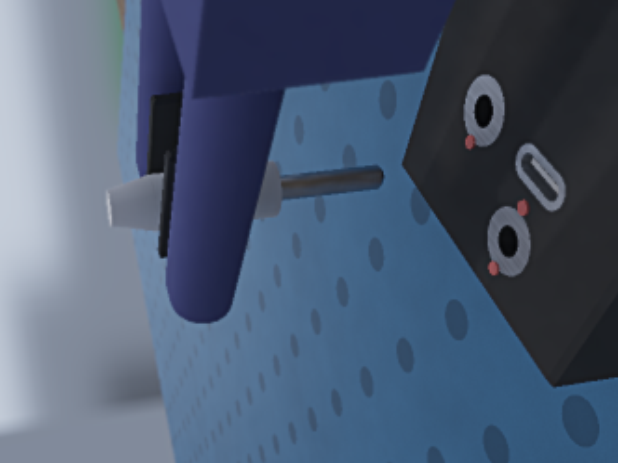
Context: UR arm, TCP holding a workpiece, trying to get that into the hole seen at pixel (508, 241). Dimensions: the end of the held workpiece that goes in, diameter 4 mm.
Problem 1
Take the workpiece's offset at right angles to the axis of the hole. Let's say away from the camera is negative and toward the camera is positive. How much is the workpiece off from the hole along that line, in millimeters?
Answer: -21.5 mm
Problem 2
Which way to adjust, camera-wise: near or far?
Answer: Near.
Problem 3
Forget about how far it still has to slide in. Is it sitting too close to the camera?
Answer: No
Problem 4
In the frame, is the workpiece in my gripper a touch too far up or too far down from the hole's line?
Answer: up
